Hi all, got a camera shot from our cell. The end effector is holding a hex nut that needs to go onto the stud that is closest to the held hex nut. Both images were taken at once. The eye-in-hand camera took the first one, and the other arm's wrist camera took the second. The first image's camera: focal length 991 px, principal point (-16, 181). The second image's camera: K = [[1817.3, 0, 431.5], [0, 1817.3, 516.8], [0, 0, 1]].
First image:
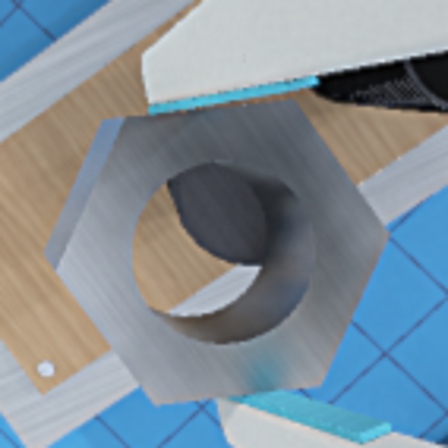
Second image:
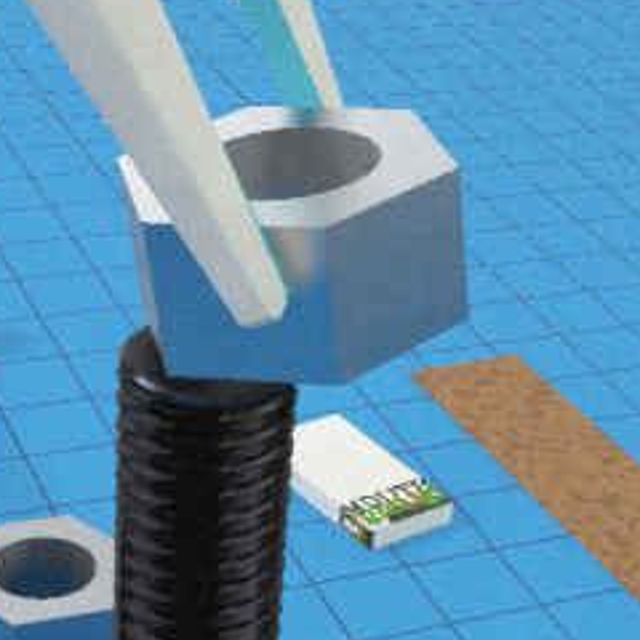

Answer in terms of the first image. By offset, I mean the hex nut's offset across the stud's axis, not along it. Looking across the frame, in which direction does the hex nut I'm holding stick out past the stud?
To the left.
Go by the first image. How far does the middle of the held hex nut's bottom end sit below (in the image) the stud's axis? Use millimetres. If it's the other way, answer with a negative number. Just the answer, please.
6
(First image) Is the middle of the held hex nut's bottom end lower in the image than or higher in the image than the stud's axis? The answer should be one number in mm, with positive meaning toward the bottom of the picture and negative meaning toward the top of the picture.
6
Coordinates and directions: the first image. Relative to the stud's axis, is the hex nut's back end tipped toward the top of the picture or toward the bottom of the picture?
up
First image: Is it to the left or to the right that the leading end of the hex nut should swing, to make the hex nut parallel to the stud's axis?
right
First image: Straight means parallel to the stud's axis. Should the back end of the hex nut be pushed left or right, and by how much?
Left, 10°
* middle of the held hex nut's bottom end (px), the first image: (187, 236)
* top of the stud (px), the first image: (252, 194)
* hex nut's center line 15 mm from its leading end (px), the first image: (213, 248)
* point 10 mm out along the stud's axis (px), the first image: (260, 201)
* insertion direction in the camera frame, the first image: [0.15, -0.09, 0.98]
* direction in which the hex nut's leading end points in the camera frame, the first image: [-0.03, -0.05, 1.00]
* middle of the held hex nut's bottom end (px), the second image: (302, 312)
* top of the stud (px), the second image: (209, 353)
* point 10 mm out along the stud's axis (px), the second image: (212, 284)
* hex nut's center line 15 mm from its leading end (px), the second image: (289, 203)
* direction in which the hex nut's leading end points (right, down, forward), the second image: [0.07, 0.84, 0.53]
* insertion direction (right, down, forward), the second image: [-0.11, 0.83, 0.54]
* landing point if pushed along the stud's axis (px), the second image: (299, 354)
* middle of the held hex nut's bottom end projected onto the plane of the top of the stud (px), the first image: (185, 231)
